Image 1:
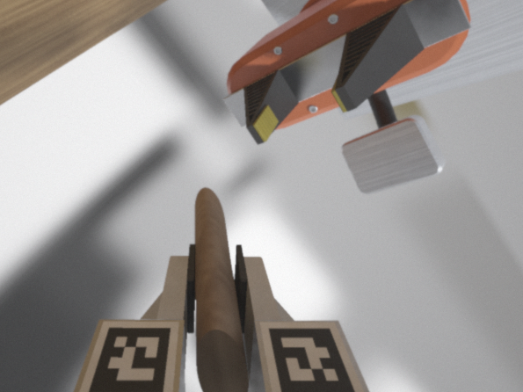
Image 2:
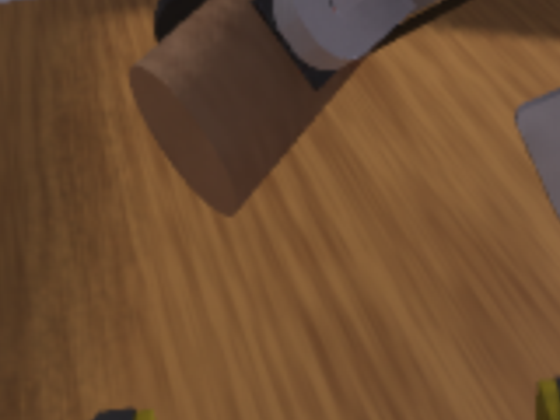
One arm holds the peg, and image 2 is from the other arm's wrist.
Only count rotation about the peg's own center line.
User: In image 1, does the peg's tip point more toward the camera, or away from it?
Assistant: Away
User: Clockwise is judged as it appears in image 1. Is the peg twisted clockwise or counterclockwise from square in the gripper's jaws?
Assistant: Counterclockwise
